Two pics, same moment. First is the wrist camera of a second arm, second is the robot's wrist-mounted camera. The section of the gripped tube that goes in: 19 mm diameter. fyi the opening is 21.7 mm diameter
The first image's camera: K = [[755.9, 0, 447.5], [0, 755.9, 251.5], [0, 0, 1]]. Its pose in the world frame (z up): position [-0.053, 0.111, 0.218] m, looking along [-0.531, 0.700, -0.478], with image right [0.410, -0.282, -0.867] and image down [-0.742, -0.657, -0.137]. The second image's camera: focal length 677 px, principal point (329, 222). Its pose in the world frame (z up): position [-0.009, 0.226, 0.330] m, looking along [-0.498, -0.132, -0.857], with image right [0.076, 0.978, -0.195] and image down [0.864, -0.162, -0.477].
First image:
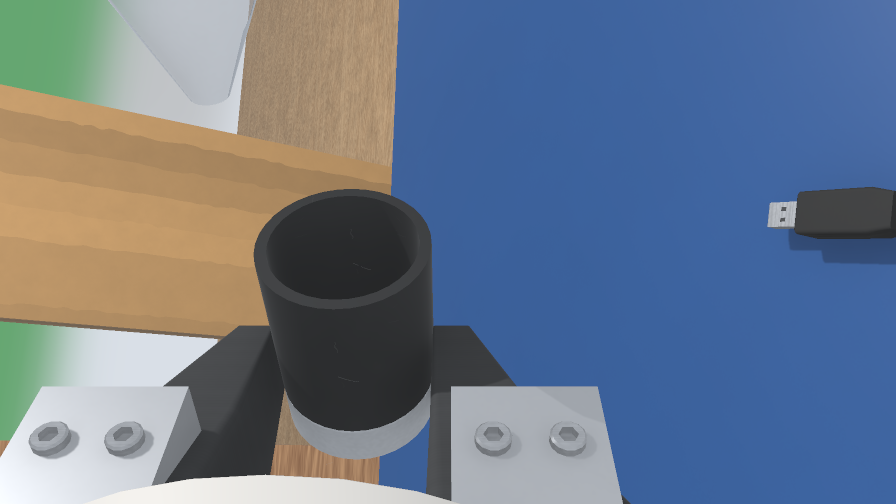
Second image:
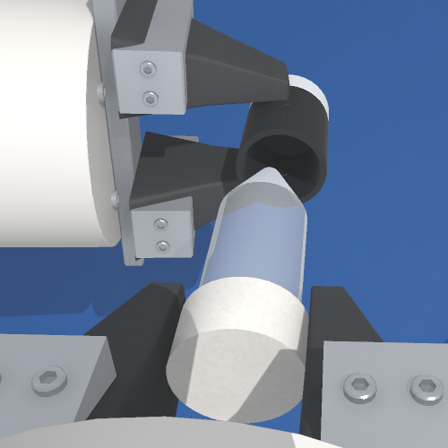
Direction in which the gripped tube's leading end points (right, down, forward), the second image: [0.02, -0.59, 0.80]
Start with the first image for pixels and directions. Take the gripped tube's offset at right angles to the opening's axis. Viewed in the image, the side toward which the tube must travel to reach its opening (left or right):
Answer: Right
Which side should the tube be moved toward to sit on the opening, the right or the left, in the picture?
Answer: right
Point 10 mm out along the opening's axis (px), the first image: (336, 188)
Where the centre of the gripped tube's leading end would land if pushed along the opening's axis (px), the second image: (278, 126)
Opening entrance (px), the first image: (343, 243)
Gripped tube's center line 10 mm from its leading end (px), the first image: (191, 14)
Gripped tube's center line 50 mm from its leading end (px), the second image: (244, 330)
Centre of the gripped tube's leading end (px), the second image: (269, 175)
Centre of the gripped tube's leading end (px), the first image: (209, 94)
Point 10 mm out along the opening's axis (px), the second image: (278, 189)
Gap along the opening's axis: 25.1 mm
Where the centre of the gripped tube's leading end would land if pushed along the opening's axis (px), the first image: (248, 250)
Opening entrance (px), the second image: (281, 169)
